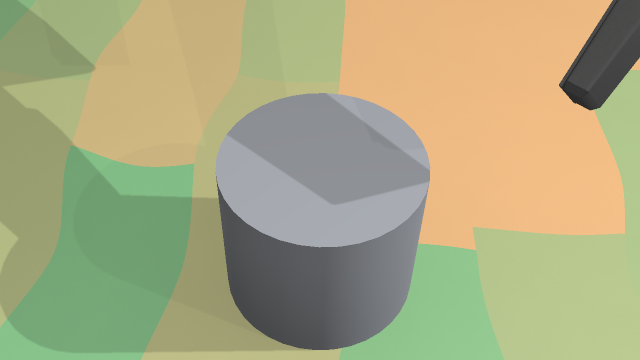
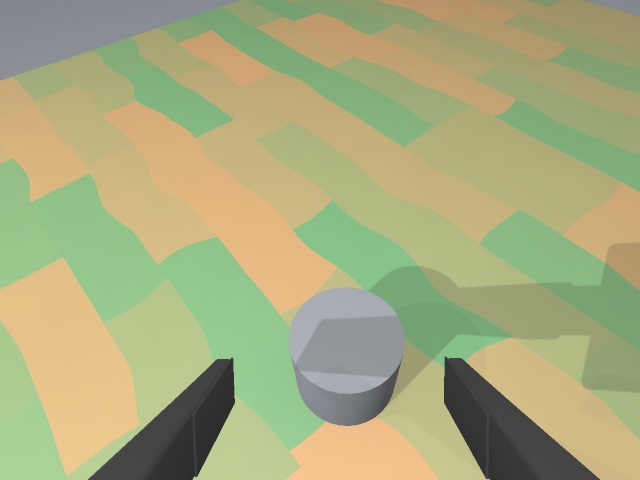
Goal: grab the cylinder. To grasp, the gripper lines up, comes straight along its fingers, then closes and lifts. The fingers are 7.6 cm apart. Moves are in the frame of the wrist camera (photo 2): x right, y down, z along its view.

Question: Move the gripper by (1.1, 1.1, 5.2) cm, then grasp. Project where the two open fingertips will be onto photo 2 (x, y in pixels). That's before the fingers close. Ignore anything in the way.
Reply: (278, 365) and (434, 365)

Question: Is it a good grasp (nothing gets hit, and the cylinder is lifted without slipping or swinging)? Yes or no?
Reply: Yes
